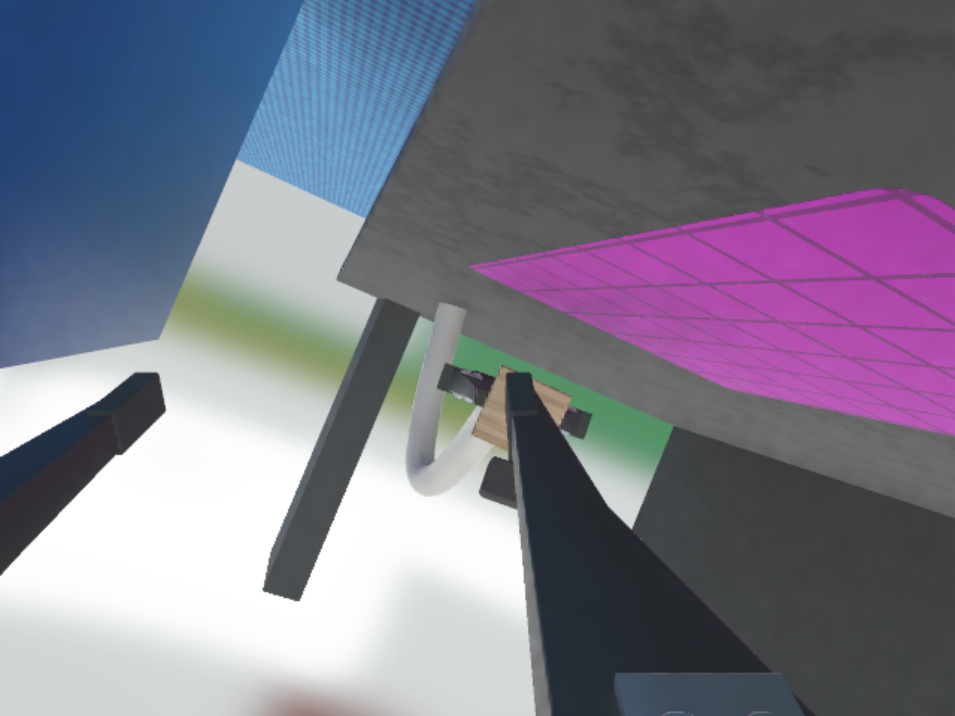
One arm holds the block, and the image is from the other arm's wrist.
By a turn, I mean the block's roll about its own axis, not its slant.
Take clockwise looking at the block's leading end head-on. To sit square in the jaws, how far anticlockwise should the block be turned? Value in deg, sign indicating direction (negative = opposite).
5.0
